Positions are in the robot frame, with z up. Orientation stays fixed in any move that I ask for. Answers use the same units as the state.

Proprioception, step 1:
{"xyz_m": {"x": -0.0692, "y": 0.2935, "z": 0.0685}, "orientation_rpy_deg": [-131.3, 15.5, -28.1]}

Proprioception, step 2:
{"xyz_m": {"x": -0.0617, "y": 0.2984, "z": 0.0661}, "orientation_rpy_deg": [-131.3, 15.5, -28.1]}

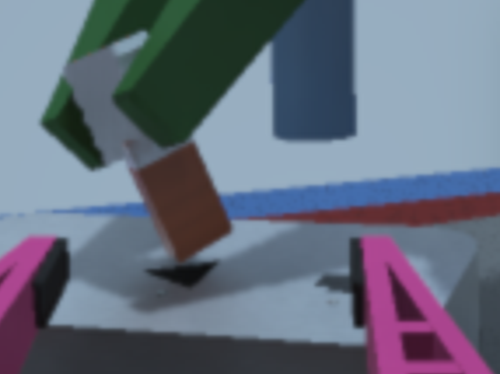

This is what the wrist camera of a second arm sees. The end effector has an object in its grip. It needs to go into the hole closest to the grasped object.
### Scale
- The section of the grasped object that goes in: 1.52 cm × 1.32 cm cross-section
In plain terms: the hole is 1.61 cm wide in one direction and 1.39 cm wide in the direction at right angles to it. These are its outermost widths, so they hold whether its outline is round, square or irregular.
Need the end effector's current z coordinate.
0.0661 m
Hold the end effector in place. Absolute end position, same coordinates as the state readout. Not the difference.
{"x": -0.0617, "y": 0.2984, "z": 0.0661}
